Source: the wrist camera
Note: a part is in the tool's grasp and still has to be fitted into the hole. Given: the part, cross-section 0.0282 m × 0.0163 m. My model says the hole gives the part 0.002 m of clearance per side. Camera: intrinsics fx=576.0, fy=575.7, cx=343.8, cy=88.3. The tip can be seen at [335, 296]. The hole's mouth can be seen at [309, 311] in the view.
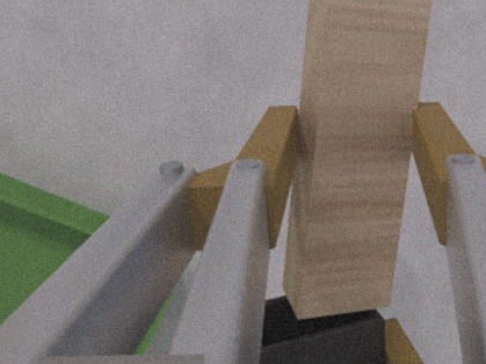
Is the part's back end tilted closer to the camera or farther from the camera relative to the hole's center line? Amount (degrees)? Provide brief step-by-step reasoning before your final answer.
If it were straight, the part would be seen about 60° from end-on
It's seen about 58° from end-on
Its back end leans 60 - 58 = 2° closer to the camera, so its tip points farther from the camera
Answer: 2 deg closer
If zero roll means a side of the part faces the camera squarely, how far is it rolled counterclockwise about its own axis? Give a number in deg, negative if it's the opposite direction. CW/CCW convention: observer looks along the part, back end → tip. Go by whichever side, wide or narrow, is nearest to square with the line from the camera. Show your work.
Across its tip, its midline runs from [289, 302] to [378, 291]
Square to the camera, that would run from [288, 290] to [382, 302]
So it's rolled about 24° counterclockwise
Answer: 24
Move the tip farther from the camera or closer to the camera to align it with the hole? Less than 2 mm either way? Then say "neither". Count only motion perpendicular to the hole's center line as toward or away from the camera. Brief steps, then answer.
Tip at [335, 296], hole at [309, 311]
Gap along the axis ≈ 2.7 mm
Pushed straight in, it lands at [335, 305]
Its miss has a component of 4.6 px farther from the camera
Scale that way ≈ 1.85 px/mm
Offset = 4.6 / 1.85 = 2.5 mm
Answer: Closer
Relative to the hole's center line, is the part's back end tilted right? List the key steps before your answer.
Tip at [335, 296]
50 mm back along its center line: [354, 136]
If it were straight, that would be at [327, 133]
The difference has a component of 26.2 px right
At about 3.56 px/mm, that's 26.2 / 3.56 = 7.4 mm
Its back end leans asin(7.4 / 50) = 9° that way, so its tip points left
Answer: Yes
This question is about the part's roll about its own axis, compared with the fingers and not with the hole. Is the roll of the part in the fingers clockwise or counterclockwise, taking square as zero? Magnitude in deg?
22 deg counterclockwise
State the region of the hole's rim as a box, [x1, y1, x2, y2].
[247, 283, 373, 345]
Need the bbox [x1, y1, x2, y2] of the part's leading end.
[282, 277, 389, 319]
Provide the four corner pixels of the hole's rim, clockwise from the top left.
[247, 307], [347, 283], [373, 315], [264, 345]
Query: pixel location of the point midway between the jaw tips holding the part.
[354, 126]
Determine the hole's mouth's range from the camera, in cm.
18.1 cm
